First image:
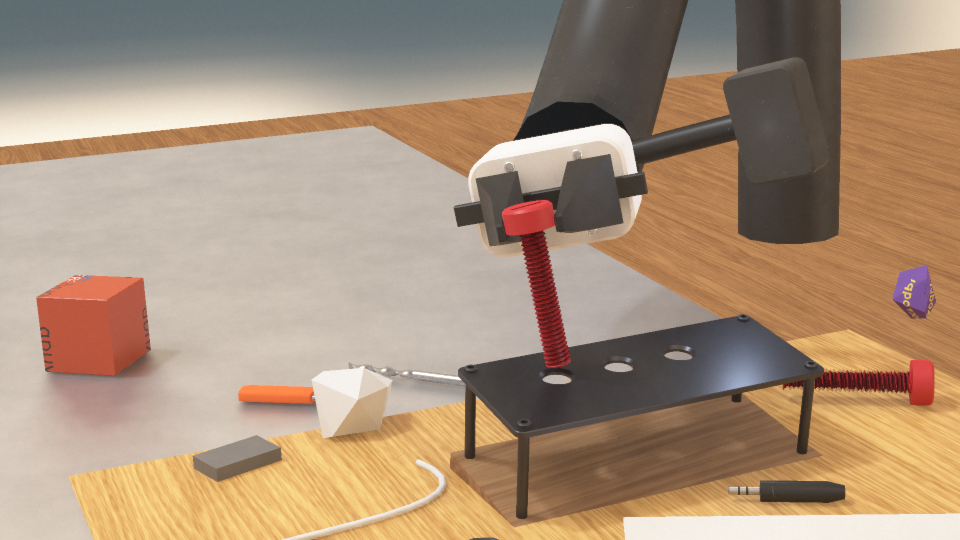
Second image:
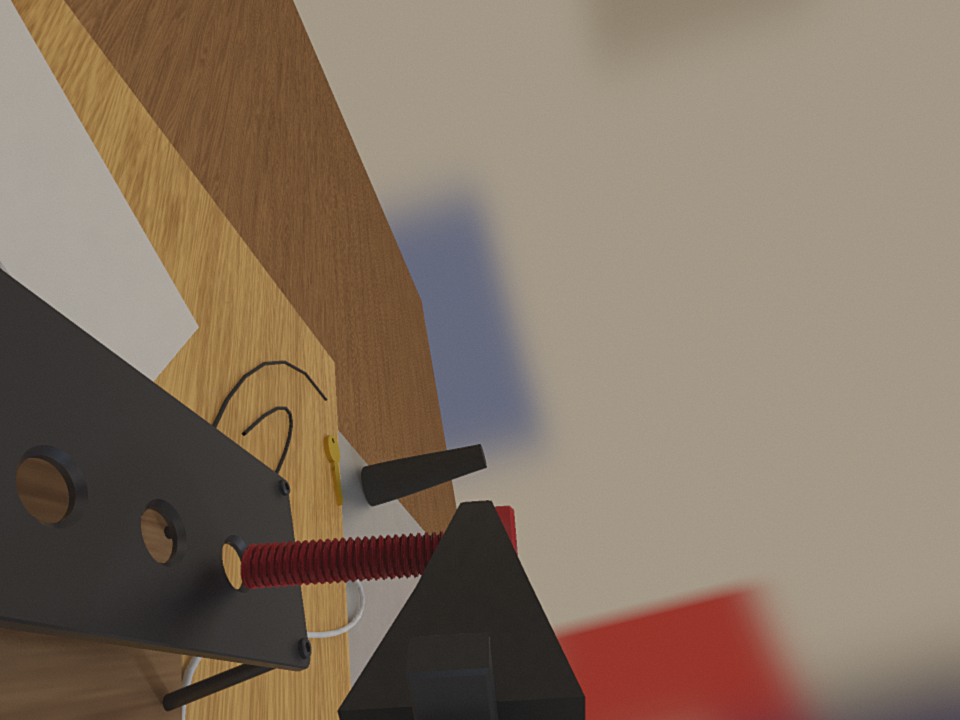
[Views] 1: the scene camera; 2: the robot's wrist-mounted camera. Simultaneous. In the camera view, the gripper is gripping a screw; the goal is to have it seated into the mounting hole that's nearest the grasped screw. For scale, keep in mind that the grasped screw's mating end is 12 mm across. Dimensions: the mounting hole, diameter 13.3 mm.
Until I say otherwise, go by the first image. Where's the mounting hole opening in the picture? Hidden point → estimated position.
(557, 375)
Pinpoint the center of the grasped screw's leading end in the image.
(558, 364)
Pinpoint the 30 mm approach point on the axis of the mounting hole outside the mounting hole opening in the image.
(559, 315)
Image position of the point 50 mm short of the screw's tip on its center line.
(537, 258)
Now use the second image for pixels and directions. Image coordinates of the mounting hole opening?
(238, 563)
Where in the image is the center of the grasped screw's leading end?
(249, 566)
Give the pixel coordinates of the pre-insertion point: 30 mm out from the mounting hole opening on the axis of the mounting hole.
(338, 524)
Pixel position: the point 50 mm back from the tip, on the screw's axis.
(429, 554)
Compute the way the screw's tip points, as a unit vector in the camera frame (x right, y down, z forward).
[-1.00, 0.08, 0.03]
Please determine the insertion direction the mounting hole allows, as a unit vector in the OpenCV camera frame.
[-0.93, 0.36, -0.02]
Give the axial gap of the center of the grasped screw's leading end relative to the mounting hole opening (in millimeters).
4.1 mm
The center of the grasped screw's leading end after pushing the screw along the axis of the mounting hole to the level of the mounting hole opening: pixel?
(235, 571)
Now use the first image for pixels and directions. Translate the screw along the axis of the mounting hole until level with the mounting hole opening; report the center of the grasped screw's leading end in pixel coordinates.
(558, 372)
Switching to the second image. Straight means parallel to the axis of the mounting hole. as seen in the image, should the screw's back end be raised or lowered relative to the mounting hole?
it should be raised.
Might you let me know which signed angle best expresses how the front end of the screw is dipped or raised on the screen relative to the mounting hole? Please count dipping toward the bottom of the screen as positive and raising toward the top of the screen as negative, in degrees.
-17°
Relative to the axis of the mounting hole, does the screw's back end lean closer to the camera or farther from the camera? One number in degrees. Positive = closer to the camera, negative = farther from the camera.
0
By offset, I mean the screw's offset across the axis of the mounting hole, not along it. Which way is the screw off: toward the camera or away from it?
Toward the camera, 3.0 mm.
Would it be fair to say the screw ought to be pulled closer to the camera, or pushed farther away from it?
pushed
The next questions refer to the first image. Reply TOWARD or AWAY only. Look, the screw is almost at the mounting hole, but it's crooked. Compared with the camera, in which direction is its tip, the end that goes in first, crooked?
TOWARD
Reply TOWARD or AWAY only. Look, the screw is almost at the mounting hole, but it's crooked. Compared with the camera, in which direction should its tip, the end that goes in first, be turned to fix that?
AWAY
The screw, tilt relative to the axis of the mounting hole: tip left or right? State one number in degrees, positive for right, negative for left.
13
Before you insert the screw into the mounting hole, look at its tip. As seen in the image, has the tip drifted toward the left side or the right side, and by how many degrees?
The right side, 13 degrees
